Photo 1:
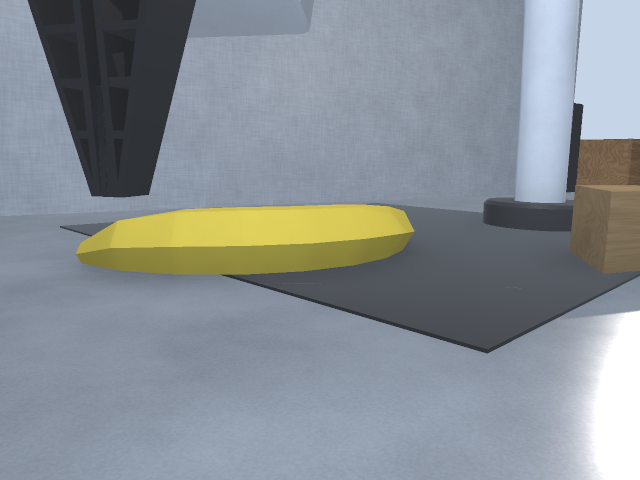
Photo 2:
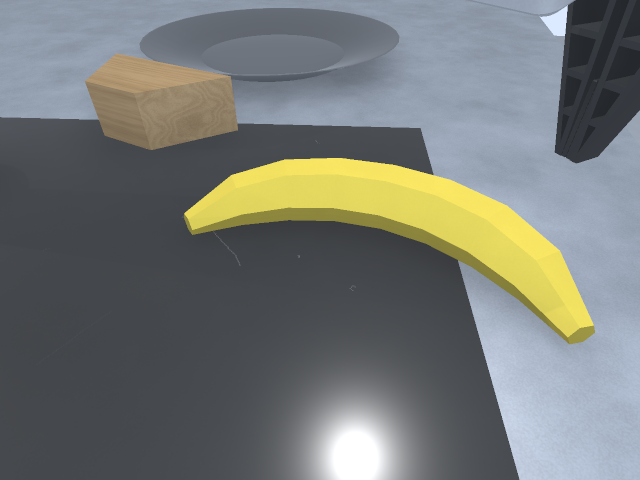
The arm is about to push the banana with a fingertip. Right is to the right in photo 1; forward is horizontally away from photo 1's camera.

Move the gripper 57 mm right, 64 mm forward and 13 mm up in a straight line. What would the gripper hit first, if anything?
Nothing
